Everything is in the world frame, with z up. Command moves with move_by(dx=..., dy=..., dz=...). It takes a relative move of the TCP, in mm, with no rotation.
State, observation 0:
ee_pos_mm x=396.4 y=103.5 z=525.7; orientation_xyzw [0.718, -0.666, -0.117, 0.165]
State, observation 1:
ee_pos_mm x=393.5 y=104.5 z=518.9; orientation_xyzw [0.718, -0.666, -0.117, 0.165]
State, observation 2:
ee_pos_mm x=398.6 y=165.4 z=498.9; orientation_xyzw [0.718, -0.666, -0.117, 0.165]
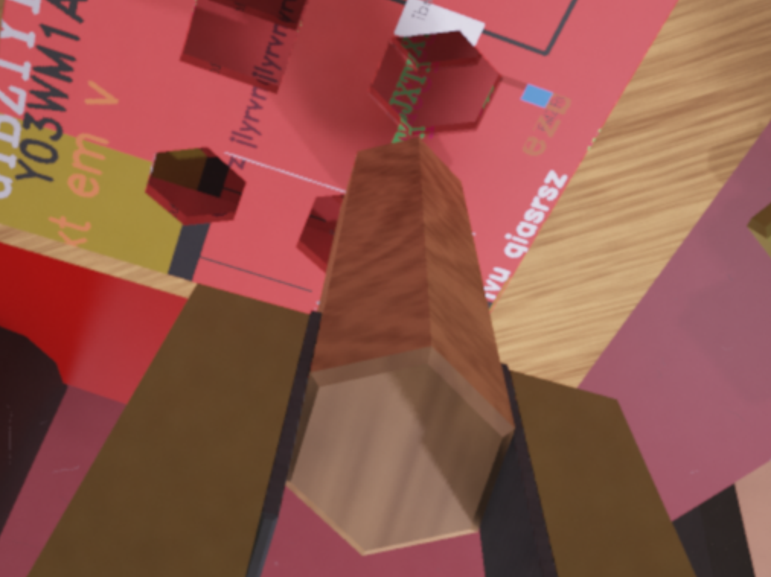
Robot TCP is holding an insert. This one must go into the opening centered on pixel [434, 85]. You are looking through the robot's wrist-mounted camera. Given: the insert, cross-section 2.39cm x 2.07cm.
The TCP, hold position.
move_by(dx=0.0, dy=0.0, dz=0.0)
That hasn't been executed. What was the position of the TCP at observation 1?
x=393.5 y=104.5 z=518.9
